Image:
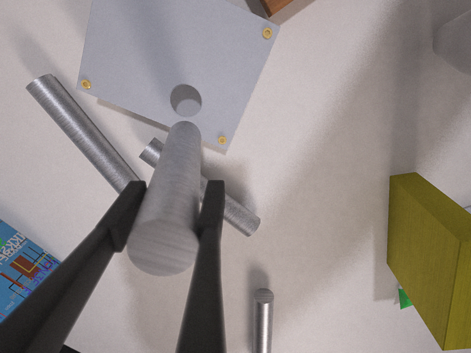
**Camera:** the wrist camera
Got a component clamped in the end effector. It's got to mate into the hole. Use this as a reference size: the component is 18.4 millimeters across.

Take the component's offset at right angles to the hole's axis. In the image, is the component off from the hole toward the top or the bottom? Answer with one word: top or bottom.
bottom
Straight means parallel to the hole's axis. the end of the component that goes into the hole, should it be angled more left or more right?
right
